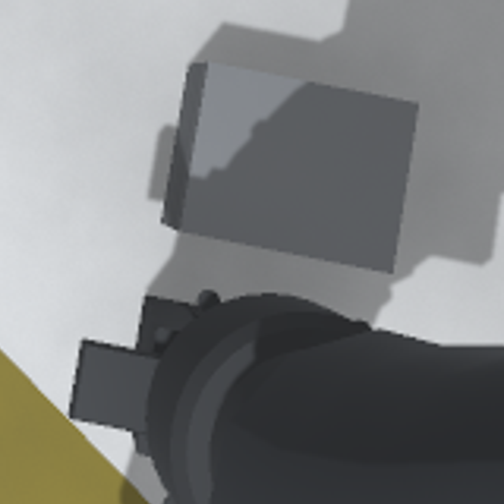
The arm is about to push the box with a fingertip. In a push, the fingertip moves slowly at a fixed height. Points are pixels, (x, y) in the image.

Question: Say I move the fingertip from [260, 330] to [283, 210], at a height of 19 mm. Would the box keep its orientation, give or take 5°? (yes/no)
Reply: yes
